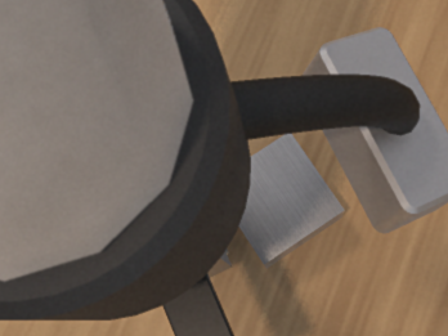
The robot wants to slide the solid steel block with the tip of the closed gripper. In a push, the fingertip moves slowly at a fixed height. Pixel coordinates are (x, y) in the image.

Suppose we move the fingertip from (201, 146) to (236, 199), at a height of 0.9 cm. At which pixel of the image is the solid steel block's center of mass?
(278, 200)

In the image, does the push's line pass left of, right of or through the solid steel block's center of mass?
Left of it

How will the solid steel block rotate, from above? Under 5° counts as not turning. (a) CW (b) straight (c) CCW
c
